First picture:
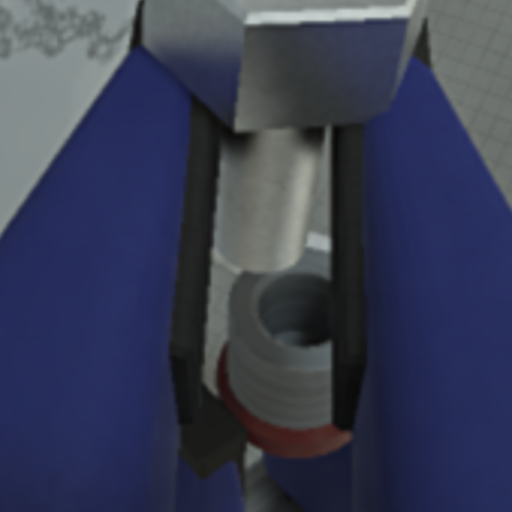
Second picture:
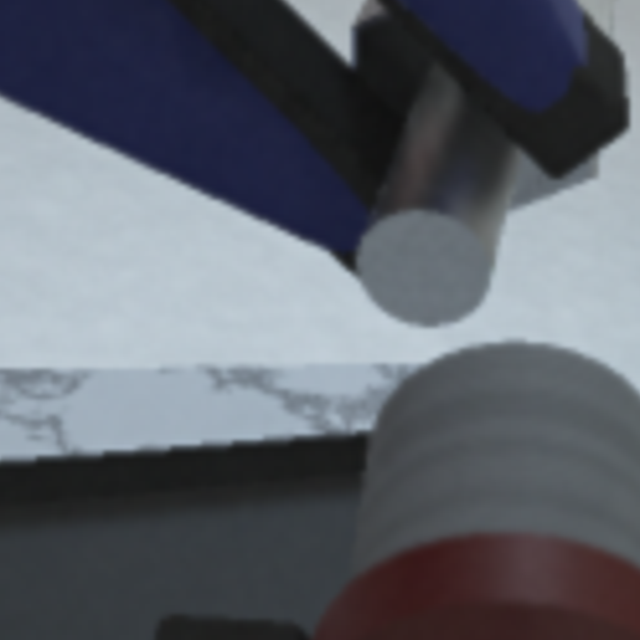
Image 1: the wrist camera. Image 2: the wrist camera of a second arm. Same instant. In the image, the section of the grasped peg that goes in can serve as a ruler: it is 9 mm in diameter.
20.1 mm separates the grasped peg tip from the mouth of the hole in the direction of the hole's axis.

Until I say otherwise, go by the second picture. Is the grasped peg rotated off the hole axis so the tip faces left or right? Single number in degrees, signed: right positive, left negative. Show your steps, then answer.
Tip at [423, 269]
20 mm back along its center line: [465, 134]
If it were straight, that would be at [443, 128]
The difference has a component of 22.8 px right
At about 13.18 px/mm, that's 22.8 / 13.18 = 1.7 mm
Its rear end leans asin(1.7 / 20) = 5° that way, so its tip points left
So: -5
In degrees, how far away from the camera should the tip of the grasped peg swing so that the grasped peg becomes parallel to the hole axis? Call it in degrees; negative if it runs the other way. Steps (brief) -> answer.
Tip at [423, 269]
20 mm back along its center line: [465, 134]
If it were straight, that would be at [443, 128]
The difference has a component of 3.8 px farther from the camera
At about 11.54 px/mm, that's 3.8 / 11.54 = 0.3 mm
Its rear end leans asin(0.3 / 20) = 1° that way, so its tip points closer to the camera
So: 1
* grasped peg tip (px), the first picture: [259, 236]
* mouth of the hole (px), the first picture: [303, 305]
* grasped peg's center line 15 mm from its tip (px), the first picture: [273, 130]
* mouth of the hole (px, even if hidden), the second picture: [518, 458]
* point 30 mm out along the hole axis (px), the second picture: [529, 195]
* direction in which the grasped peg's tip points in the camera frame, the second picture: [-0.02, 0.50, -0.87]
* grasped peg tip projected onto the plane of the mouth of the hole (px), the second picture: [399, 458]
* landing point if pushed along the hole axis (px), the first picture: [255, 334]
